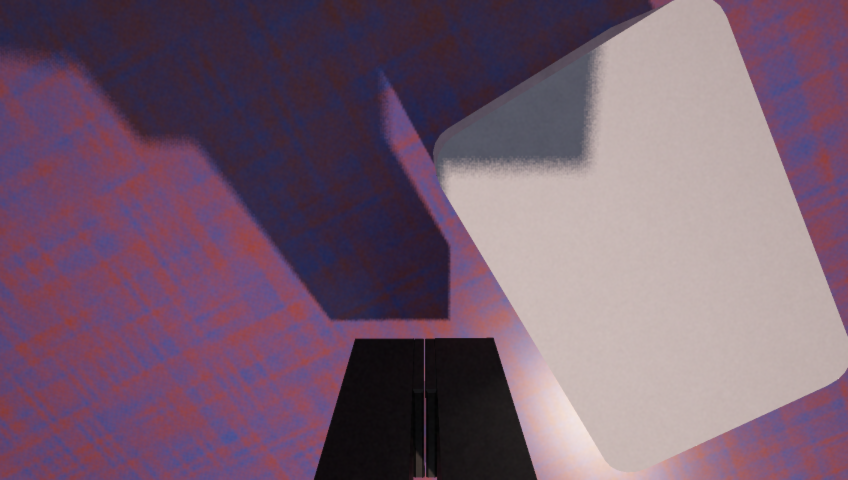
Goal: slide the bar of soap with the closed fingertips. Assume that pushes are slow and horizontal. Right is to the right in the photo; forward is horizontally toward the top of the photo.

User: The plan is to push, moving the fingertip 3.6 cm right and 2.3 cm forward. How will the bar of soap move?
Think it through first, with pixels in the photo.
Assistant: The push goes from [424, 376] to [597, 282].
In the photo, it goes mostly right.
The center of mass is at [628, 250]. Projected to the push's height, it's at [640, 258].
The push's line passes through the center of mass.
Pushing right, through the center of mass, slides it with almost no turn.
Answer: It slides along with almost no turn.
